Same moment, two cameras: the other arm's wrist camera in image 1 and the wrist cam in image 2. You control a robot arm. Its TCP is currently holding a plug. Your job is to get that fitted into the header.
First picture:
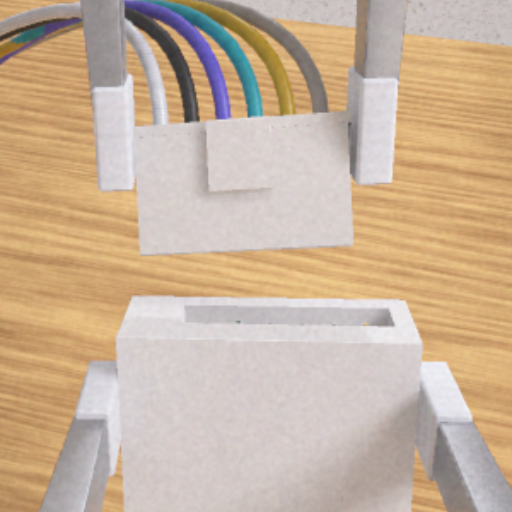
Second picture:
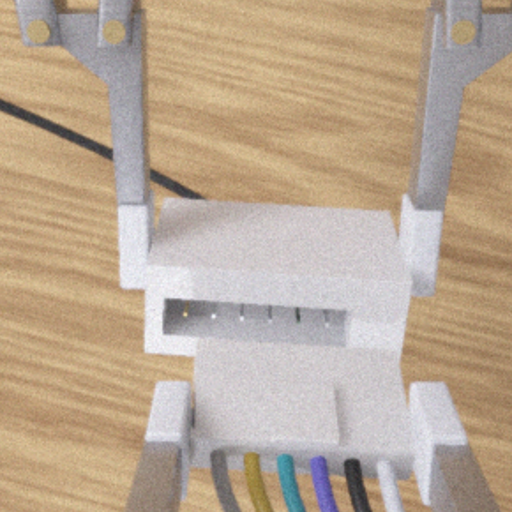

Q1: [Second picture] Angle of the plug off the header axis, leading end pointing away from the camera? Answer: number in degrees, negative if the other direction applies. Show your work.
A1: Leading end at (293, 357)
20 mm back along its center line: (300, 440)
If it were straight, that would be at (297, 414)
The difference has a component of 28.4 px away from the camera
At about 4.59 px/mm, that's 28.4 / 4.59 = 6.2 mm
Its tail end leans asin(6.2 / 20) = 18° that way, so its leading end points towards the camera
=> -18
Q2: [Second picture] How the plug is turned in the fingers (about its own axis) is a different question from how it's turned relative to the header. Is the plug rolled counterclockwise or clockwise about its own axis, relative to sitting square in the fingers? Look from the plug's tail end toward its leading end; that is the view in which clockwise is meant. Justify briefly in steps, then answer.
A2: Across its leading end, its midline runs from (195, 351) to (391, 363)
Square in the fingers, that would run from (195, 359) to (393, 355)
So it's rolled about 7° clockwise
=> Clockwise
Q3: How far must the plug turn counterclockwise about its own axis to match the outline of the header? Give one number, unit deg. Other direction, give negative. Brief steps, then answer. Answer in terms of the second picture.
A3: Across its leading end, its midline runs from (195, 351) to (391, 363)
Matched to the header, that would run from (195, 353) to (392, 361)
So it's rolled about 2° clockwise
=> 2
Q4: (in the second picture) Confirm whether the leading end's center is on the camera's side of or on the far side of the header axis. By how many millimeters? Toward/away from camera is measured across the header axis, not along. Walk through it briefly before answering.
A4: The second picture: leading end at (293, 357), header at (255, 323)
The first picture: leading end at (246, 251), header at (285, 315)
Let g be the gap along the axis, d the offset away from the second picture's camera, and s the offset to the right in the second picture
s ≈ 7.5 mm
In the second picture it looks 6.7 mm out along the axis: 0.48 g + 0.88 d - 0.04 s = 6.7
In the first picture it looks 11.9 mm out along the axis: 0.93 g + 0.37 d - 0.05 s = 11.9
Solving: g = 12.8 mm, d = 1.0 mm
=> 1.0 mm to the far side
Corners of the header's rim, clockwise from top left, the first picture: (184, 305), (389, 308), (395, 326), (180, 322)
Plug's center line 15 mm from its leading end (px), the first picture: (242, 171)
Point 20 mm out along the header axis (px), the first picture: (287, 214)
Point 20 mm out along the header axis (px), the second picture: (255, 372)
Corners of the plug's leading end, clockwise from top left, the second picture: (196, 337), (396, 349), (387, 377), (194, 365)
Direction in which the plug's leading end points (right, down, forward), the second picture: [0.04, -0.69, 0.72]
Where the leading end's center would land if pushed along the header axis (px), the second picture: (291, 326)
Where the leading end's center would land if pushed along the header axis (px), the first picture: (245, 314)
